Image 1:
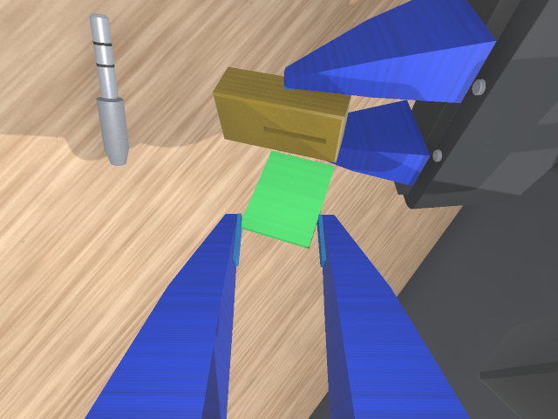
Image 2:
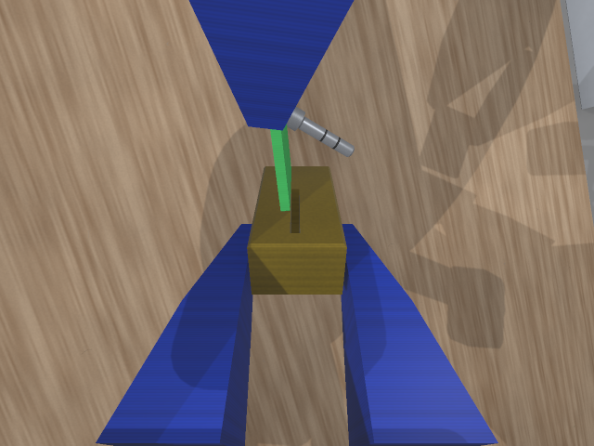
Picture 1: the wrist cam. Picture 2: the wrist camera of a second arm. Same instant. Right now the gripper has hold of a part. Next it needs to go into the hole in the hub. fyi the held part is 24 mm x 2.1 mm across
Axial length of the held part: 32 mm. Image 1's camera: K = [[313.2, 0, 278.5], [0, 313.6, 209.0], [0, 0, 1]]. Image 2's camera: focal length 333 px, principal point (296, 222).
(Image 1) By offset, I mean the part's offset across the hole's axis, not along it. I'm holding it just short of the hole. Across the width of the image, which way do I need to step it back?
To the left.
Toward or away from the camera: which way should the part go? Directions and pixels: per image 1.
Toward the camera
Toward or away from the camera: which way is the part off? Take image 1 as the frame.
Away from the camera
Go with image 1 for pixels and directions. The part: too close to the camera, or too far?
Too far
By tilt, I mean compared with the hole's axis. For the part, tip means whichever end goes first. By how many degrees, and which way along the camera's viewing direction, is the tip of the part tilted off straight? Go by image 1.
5° toward the camera
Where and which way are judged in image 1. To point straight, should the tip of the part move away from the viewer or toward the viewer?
away
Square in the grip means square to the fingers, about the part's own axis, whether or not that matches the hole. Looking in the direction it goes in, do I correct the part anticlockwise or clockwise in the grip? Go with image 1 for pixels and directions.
clockwise
